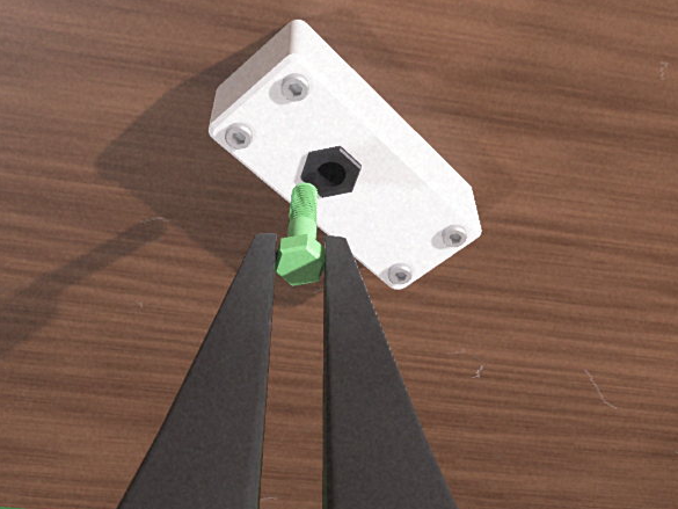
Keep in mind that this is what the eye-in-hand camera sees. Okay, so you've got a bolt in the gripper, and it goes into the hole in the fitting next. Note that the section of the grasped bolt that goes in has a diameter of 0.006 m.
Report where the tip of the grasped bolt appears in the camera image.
(304, 193)
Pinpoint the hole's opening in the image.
(331, 174)
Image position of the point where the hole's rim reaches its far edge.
(330, 186)
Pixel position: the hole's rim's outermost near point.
(331, 161)
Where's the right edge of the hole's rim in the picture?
(346, 174)
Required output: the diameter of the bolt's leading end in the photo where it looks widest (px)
26 px
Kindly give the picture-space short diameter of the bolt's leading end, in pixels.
22 px
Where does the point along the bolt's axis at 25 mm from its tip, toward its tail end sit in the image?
(299, 264)
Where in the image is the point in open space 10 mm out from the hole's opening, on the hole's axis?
(331, 200)
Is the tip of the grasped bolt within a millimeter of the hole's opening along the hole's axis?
no
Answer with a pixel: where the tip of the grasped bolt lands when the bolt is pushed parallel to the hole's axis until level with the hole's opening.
(305, 184)
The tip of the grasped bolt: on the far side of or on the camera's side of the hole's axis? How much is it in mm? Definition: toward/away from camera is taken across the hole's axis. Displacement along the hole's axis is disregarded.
far side, 2.8 mm
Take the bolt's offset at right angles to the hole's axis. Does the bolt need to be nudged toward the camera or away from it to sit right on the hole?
Toward it
